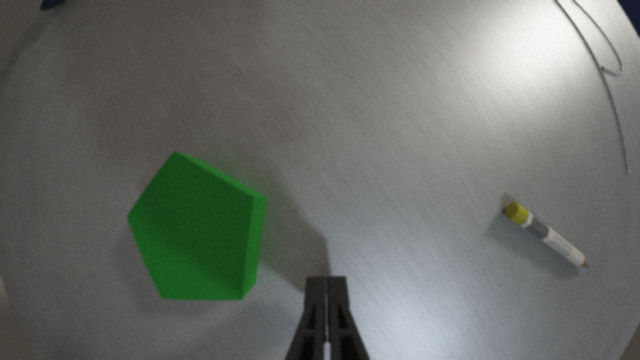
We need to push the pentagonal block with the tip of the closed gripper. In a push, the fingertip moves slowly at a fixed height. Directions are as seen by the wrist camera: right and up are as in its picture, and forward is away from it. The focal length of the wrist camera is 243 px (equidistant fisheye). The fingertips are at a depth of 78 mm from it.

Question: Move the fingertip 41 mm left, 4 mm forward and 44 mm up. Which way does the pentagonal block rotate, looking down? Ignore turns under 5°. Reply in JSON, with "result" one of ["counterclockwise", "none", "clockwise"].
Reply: {"result": "counterclockwise"}
